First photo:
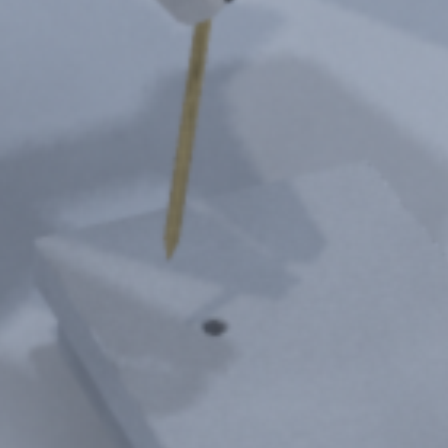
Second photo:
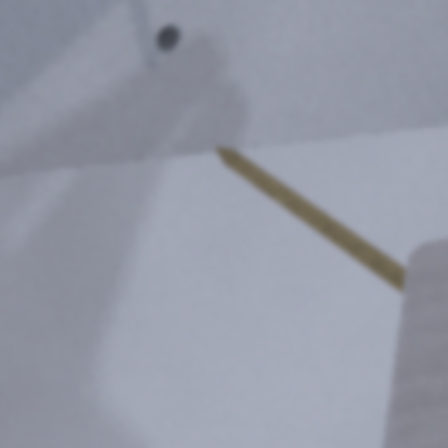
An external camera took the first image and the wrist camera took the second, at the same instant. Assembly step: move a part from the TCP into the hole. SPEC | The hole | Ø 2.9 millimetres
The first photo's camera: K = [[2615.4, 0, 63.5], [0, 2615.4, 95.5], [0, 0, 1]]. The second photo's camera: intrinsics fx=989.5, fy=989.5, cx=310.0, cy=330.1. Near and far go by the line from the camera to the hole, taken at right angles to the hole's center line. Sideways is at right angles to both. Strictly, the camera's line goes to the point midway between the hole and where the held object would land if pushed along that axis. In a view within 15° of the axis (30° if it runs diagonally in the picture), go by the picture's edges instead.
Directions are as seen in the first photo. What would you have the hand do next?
Tilt the part's tail end 5 degrees to the left and 9 degrees nearer to the camera, pivoting on its tip. Shift the part 5.8 mm to the right and 2.2 mm further from the camera. Then push it straight in.
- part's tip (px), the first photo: [168, 259]
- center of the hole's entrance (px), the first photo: [214, 326]
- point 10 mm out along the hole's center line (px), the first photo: [217, 261]
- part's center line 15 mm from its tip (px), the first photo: [184, 147]
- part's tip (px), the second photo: [216, 147]
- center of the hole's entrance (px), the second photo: [169, 39]
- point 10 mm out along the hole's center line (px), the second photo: [223, 82]
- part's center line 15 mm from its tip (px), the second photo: [298, 205]
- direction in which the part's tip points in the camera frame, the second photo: [-0.55, -0.47, 0.69]
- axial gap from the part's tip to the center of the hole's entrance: 11.6 mm
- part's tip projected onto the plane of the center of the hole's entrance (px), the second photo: [155, 95]
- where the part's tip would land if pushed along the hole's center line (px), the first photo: [165, 335]

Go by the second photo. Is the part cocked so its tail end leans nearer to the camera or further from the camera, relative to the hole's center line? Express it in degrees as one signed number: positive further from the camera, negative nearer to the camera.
-10

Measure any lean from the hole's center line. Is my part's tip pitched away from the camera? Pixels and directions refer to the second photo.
Yes.
